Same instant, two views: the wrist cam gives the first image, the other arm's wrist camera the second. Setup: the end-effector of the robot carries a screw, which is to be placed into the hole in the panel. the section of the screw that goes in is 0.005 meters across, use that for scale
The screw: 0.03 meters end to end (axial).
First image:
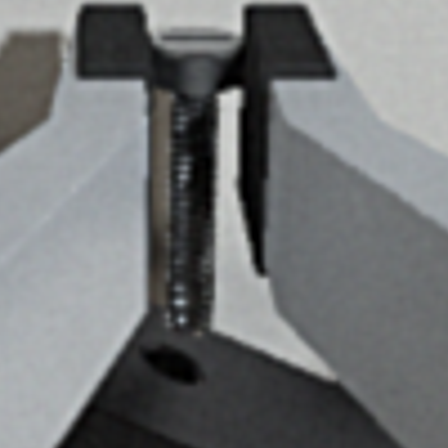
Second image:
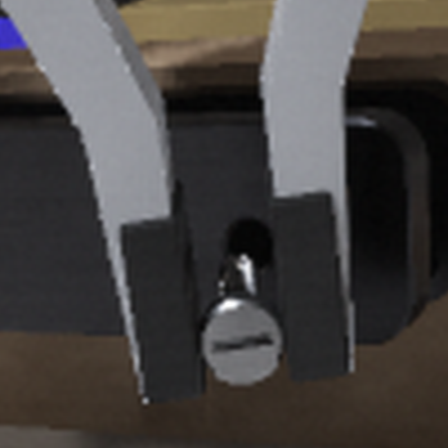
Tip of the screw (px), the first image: (189,324)
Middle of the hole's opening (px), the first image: (173,363)
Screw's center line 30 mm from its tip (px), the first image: (196,39)
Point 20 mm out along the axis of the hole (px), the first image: (263,198)
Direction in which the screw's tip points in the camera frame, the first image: [0.00, 0.95, 0.32]
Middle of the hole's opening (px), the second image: (249,247)
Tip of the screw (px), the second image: (238,274)
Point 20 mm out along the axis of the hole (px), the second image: (180,292)
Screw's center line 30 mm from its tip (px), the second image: (241,342)
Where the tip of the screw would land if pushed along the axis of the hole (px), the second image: (250,266)
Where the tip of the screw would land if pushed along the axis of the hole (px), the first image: (174,352)
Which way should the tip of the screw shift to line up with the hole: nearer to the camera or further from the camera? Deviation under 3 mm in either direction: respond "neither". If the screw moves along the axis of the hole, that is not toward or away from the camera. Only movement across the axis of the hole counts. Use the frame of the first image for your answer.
neither
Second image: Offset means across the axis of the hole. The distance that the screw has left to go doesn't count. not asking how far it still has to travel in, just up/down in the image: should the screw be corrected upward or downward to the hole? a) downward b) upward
b
